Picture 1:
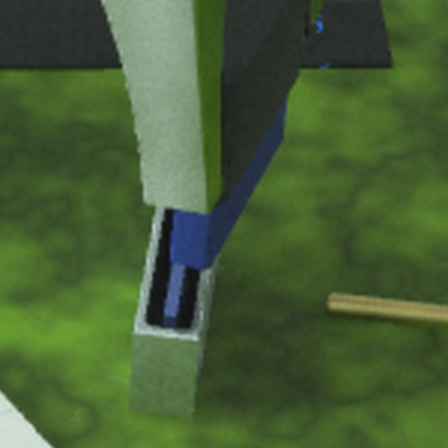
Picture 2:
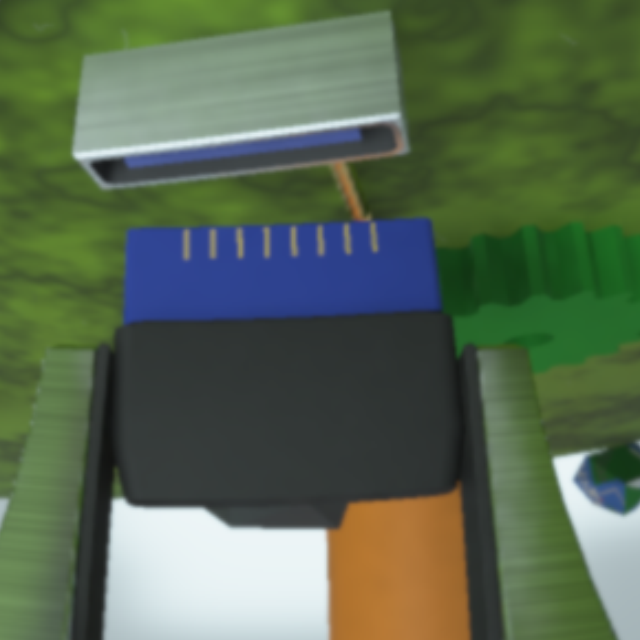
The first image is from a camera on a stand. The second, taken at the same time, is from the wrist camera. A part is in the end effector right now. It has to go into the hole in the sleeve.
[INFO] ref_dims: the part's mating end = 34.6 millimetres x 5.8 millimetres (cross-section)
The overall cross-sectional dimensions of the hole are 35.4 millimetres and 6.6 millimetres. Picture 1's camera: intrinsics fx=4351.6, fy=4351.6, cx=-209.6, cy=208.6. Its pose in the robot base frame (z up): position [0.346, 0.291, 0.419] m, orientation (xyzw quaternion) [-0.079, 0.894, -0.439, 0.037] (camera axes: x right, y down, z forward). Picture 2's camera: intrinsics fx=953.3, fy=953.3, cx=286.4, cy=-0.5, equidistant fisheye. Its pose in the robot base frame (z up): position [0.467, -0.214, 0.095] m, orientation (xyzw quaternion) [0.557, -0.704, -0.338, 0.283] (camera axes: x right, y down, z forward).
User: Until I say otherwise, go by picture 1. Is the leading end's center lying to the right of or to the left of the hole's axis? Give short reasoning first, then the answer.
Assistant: Leading end at [227, 198], hole at [180, 249]
Gap along the axis ≈ 7.4 mm
Pushed straight in, it lands at [224, 240]
Its miss has a component of 42.3 px right
Scale that way ≈ 7.19 px/mm
Offset = 42.3 / 7.19 = 5.9 mm
Final answer: Right
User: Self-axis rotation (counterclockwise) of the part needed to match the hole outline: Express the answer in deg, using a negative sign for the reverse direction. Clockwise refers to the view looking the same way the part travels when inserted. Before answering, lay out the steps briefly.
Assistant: Across its leading end, its midline runs from [207, 193] to [247, 204]
Matched to the hole, that would run from [206, 196] to [248, 201]
So it's rolled about 13° clockwise
Final answer: 13
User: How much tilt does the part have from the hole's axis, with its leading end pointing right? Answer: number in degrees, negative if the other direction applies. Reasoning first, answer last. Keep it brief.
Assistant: Leading end at [227, 198]
30 mm back along its center line: [245, 20]
If it were straight, that would be at [242, 22]
The difference has a component of 3.7 px right
At about 7.46 px/mm, that's 3.7 / 7.46 = 0.5 mm
Its back end leans asin(0.5 / 30) = 1° that way, so its leading end points left
Final answer: -1
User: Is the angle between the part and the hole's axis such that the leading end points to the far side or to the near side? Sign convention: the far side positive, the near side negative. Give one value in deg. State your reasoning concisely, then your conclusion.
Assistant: Leading end at [227, 198]
30 mm back along its center line: [245, 20]
If it were straight, that would be at [242, 22]
The difference has a component of 2.3 px to the far side
At about 4.26 px/mm, that's 2.3 / 4.26 = 0.5 mm
Its back end leans asin(0.5 / 30) = 1° that way, so its leading end points to the near side
Final answer: -1
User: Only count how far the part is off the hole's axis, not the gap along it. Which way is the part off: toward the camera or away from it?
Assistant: Away from the camera, 2.8 mm.
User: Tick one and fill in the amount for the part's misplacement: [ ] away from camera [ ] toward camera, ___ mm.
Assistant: Away from camera, 2.8 mm
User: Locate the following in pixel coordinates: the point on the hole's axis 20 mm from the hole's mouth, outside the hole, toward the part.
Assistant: [189, 135]
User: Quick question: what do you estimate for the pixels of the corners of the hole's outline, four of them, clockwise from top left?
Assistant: [170, 171], [216, 176], [191, 331], [143, 326]
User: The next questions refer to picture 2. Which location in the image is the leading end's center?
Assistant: [279, 233]
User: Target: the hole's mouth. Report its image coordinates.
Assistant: [240, 157]
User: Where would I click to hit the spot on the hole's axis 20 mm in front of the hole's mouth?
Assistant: [239, 324]
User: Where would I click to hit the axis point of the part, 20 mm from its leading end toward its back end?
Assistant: [287, 403]
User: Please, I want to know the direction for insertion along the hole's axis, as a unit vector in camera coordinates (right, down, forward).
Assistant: [-0.02, -0.79, 0.61]
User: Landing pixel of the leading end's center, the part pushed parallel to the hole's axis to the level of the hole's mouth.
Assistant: [278, 176]
